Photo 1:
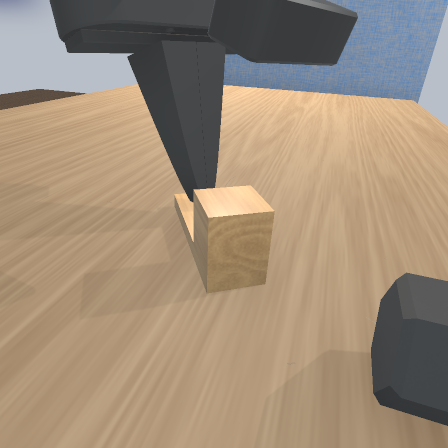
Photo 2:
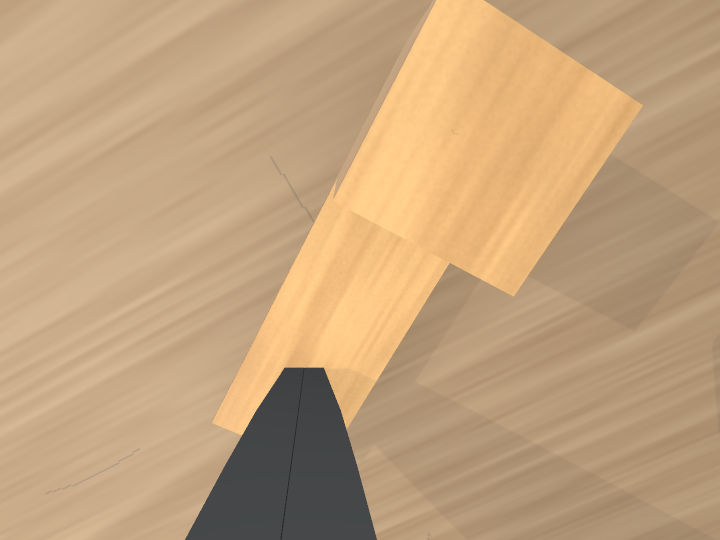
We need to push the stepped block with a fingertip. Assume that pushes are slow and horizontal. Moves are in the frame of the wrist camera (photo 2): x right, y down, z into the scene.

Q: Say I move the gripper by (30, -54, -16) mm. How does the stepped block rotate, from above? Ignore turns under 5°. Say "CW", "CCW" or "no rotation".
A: no rotation

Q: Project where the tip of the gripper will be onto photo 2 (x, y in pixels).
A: (431, 156)

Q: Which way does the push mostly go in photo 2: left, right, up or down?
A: up

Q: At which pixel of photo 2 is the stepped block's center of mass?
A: (399, 224)

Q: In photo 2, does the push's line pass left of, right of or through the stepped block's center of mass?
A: Through it
